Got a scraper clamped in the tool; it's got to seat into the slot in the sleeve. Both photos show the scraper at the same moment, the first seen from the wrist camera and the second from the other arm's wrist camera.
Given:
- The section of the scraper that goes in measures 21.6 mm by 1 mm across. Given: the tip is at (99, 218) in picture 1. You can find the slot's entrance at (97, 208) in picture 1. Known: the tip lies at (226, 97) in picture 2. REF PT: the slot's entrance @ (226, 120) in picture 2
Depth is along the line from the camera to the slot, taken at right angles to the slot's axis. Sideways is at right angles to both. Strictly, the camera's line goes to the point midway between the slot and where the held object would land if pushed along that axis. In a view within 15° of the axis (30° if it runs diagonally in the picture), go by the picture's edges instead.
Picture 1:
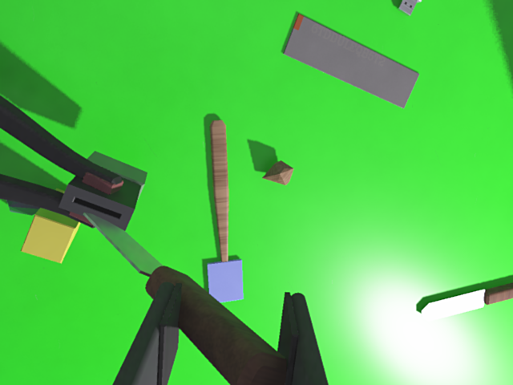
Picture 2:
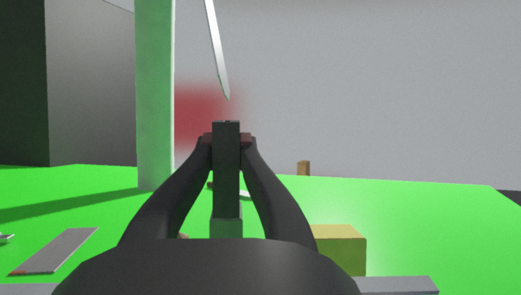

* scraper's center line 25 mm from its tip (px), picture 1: (117, 234)
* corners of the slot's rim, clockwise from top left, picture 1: (74, 197), (121, 214), (119, 218), (72, 202)
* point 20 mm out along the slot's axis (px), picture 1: (89, 222)
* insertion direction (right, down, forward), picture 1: [-0.21, -0.29, 0.93]
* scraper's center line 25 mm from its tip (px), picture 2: (218, 55)
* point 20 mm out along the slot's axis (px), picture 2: (226, 81)
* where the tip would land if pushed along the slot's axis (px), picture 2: (226, 120)
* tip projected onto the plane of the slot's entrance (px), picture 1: (103, 210)

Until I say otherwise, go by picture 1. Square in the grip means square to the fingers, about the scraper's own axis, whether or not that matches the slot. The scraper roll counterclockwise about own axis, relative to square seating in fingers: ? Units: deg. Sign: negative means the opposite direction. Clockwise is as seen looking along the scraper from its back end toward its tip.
-31

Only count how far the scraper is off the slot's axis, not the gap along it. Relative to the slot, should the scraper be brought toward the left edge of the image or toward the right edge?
It should be brought toward the left edge.

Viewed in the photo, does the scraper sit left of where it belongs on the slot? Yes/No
No

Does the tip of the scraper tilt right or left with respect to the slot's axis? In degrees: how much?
left, 22°

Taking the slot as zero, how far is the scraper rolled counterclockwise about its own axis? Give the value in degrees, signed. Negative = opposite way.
-11
